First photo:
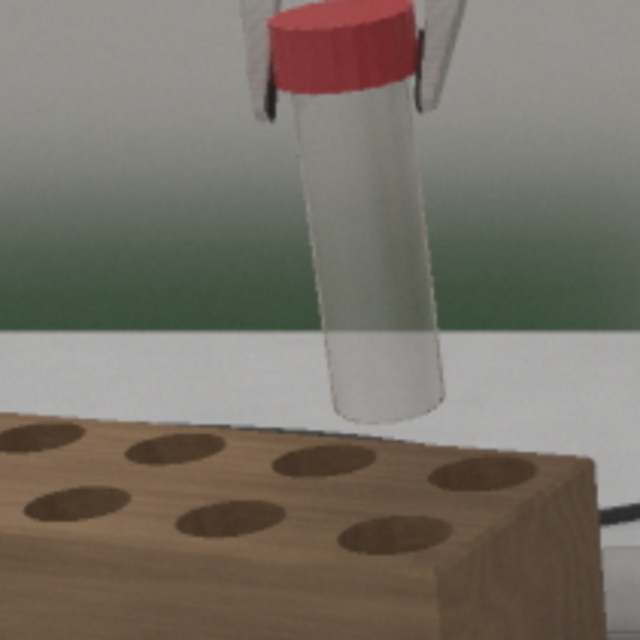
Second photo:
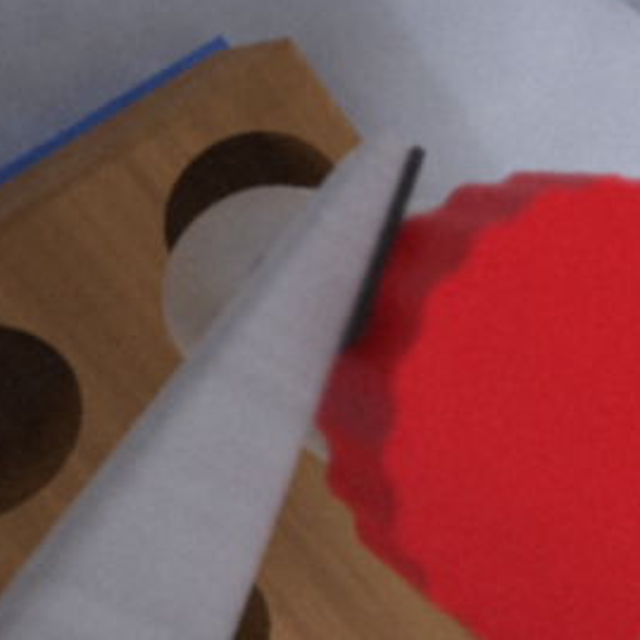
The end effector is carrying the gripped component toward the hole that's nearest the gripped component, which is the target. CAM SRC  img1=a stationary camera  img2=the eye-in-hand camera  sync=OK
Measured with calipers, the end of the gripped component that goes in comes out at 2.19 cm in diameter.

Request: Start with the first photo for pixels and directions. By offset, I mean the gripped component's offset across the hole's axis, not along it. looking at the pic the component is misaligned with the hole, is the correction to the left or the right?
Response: to the left

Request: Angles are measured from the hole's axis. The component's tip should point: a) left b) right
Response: a

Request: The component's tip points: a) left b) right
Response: b

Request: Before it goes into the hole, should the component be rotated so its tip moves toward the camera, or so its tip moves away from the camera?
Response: It should be rotated so its tip moves toward the camera.

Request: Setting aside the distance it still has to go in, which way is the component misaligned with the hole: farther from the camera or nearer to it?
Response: Farther
